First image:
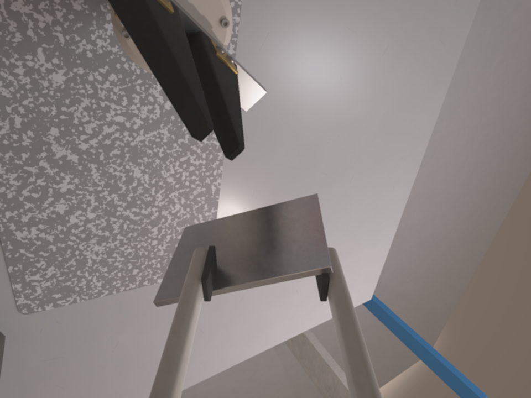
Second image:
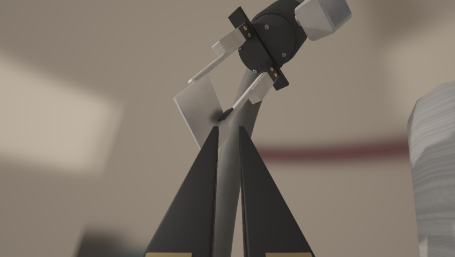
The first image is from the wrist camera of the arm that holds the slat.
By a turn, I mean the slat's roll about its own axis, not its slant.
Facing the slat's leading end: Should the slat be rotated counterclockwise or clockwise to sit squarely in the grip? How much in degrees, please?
Counterclockwise, 19 deg
